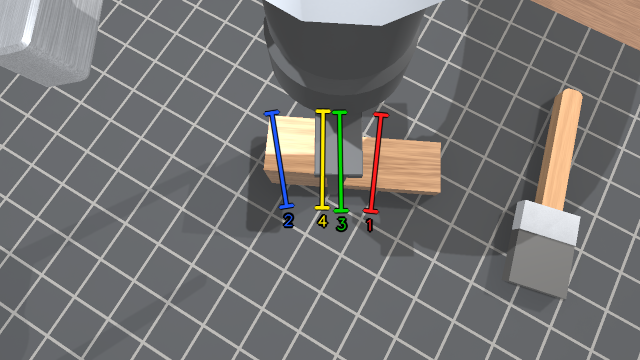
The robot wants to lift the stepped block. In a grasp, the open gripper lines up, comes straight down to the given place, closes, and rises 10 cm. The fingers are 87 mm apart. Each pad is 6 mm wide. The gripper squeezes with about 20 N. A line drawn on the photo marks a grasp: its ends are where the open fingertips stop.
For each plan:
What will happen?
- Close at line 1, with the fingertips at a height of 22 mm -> The fingers miss it, and close on air.
